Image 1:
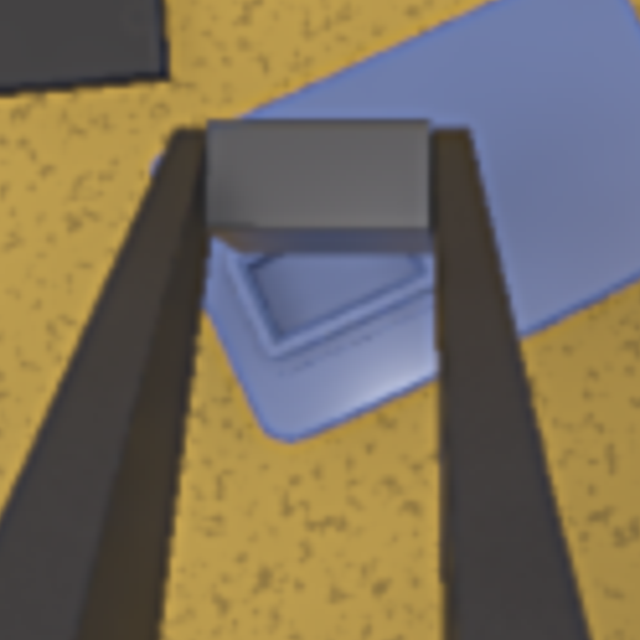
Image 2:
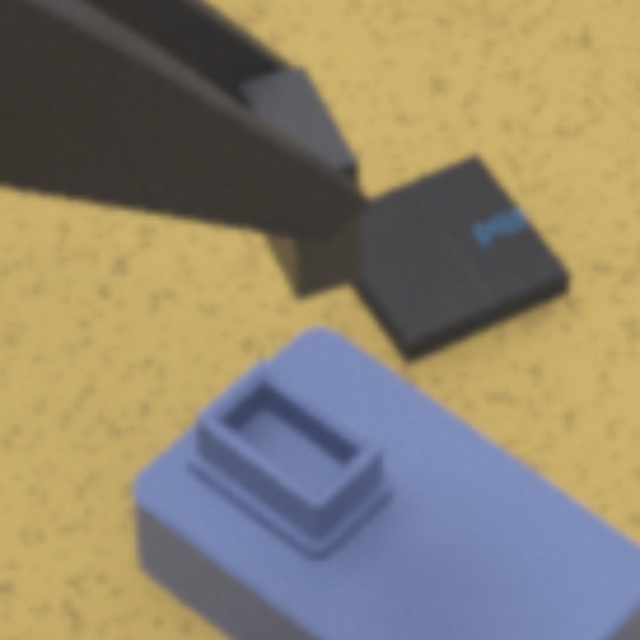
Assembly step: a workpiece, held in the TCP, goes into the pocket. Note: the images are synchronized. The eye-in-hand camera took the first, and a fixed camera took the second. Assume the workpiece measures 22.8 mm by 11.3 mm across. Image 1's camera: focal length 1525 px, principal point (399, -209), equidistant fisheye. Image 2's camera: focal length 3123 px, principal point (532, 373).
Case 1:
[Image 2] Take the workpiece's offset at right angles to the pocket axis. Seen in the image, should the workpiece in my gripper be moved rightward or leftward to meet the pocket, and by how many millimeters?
Leftward, 2.3 mm
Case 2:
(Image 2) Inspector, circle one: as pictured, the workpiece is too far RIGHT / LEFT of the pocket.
Right
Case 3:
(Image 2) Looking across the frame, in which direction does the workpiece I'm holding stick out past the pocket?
To the right.
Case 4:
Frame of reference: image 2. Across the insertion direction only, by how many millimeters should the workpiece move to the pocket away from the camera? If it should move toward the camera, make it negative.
+3.0 mm
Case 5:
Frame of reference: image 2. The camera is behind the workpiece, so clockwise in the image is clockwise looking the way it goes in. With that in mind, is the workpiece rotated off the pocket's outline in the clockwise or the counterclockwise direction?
It's rotated off in the clockwise direction.
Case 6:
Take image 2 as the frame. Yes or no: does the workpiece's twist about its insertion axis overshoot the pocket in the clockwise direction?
Yes
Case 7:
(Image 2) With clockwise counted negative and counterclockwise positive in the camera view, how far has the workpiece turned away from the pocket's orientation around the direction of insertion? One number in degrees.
-26°
